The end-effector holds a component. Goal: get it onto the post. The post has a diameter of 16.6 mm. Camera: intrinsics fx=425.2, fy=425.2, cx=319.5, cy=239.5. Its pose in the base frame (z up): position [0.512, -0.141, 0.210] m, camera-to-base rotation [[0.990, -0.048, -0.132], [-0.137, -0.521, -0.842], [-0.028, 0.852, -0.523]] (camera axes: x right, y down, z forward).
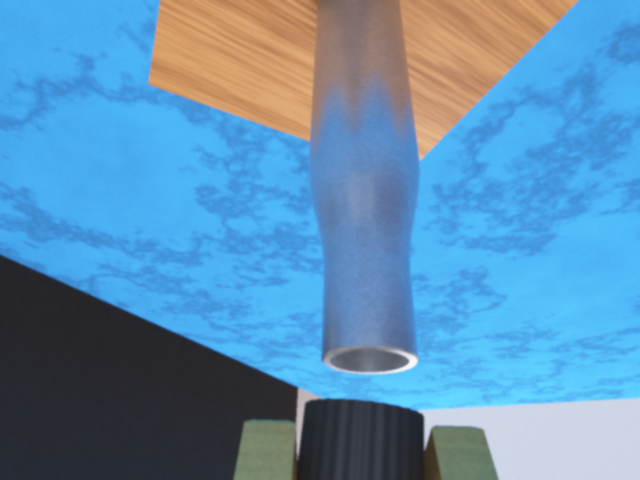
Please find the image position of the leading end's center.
x=363, y=410

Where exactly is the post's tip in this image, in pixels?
x=369, y=362

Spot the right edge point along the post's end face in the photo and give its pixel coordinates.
x=418, y=362

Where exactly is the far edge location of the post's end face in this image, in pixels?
x=369, y=374

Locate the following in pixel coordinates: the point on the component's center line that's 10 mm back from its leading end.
x=359, y=474

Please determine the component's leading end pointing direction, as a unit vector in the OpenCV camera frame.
[0.11, -0.86, 0.50]

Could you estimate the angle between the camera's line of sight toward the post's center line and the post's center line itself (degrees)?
74°

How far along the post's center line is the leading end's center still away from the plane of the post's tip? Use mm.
7 mm

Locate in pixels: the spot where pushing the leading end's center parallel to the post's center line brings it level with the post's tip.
x=362, y=373

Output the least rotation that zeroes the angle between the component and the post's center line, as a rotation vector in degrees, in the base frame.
[-1, 5, 0]

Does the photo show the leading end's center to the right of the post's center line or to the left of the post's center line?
left

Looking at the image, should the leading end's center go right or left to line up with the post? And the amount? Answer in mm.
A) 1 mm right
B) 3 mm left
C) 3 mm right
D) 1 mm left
A

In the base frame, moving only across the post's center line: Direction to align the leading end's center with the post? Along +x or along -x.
+x

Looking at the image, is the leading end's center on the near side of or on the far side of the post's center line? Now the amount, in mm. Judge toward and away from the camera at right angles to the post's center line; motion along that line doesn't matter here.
far side, 8 mm

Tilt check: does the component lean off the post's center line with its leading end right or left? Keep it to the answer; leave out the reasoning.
right

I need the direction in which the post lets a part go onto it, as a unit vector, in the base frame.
[0.00, 0.00, -1.00]

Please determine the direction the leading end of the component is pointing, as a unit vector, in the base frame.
[0.09, 0.01, -1.00]

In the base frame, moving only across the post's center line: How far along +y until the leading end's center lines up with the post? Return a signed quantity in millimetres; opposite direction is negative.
8

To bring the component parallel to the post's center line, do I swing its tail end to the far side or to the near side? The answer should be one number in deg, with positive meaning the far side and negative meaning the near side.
-1

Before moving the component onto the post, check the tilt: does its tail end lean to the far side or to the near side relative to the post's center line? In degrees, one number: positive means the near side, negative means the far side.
-1

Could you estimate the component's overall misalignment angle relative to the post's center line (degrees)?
5°

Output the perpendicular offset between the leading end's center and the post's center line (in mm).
8 mm
